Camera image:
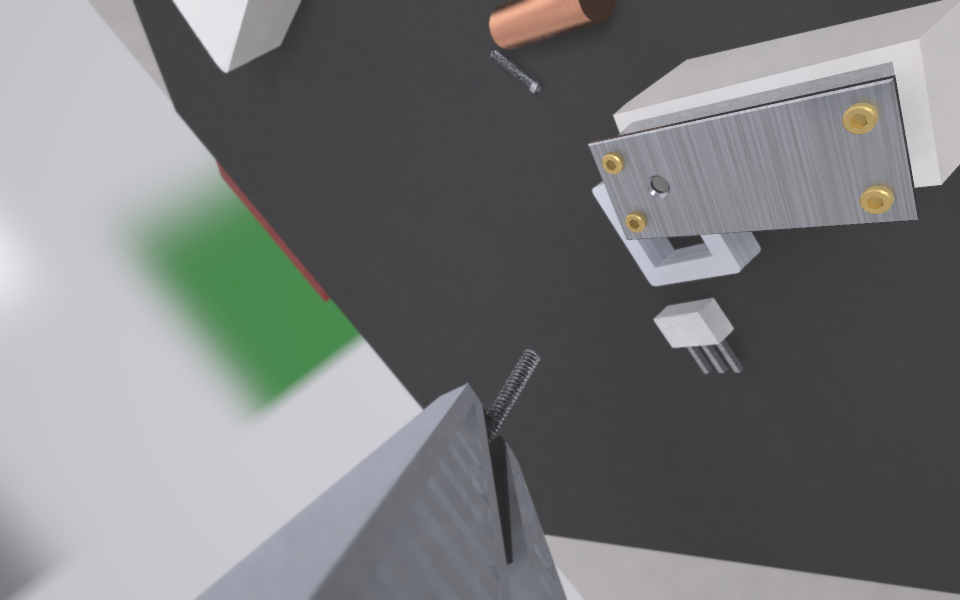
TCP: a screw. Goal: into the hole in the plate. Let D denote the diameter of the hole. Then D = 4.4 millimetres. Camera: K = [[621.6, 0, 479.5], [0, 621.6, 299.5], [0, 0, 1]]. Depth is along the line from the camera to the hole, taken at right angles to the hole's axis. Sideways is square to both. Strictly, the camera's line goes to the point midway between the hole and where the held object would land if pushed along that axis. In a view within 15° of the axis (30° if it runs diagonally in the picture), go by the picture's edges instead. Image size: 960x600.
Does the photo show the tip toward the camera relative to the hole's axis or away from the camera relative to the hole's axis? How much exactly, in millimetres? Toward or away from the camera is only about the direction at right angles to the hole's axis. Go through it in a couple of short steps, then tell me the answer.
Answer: Tip at (532, 354), hole at (658, 186)
Gap along the axis ≈ 60.3 mm
Pushed straight in, it lands at (685, 179)
Its miss has a component of 23.0 px toward the camera
Scale that way ≈ 3.66 px/mm
Offset = 23.0 / 3.66 = 6.3 mm
=> toward, 6.3 mm

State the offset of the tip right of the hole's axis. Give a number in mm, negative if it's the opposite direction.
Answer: 3.5

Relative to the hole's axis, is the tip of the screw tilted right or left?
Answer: left

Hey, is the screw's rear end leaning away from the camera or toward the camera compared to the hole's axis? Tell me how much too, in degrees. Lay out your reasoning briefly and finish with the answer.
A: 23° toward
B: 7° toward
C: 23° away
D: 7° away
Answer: If it were straight, the screw would be seen about 58° from end-on
It's seen about 65° from end-on
Its rear end leans 65 - 58 = 7° away from the camera, so its tip points toward the camera
=> D
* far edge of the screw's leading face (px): (529, 357)
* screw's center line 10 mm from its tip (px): (503, 402)
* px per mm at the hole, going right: 4.4
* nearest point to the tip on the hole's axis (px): (505, 355)
